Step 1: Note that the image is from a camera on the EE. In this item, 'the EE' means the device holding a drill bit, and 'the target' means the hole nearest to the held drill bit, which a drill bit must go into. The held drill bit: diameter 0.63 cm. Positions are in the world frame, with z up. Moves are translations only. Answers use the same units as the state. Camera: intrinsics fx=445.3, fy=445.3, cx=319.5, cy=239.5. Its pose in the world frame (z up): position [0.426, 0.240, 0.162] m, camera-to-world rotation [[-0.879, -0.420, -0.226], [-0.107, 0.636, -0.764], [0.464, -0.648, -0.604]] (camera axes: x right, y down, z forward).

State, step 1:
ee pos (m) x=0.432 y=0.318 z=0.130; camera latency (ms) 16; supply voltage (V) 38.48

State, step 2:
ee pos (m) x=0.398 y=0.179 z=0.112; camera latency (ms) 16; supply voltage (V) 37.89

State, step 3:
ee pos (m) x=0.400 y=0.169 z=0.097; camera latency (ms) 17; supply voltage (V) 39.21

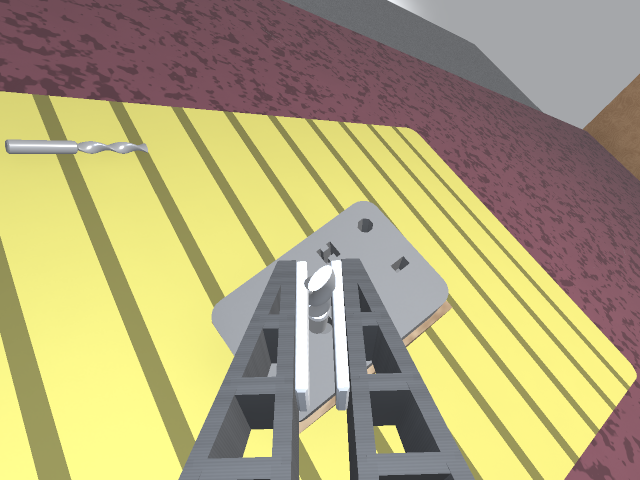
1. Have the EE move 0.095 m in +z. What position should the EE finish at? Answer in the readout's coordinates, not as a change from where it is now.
x=0.400 y=0.169 z=0.192
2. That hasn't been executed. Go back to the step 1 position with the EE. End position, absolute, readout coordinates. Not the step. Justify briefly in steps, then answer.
Now at x=0.400 y=0.169 z=0.097
Move by x=0.032 y=0.149 z=0.033
x: 0.400 + 0.032 = 0.432
y: 0.169 + 0.149 = 0.318
z: 0.097 + 0.033 = 0.130
Answer: x=0.432 y=0.318 z=0.130
